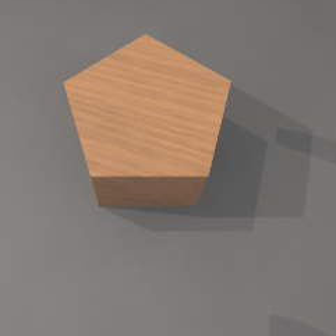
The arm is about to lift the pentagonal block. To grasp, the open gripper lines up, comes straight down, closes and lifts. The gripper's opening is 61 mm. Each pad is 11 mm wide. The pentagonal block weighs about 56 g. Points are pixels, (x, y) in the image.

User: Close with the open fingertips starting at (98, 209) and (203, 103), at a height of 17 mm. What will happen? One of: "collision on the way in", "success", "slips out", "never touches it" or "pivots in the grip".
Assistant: collision on the way in
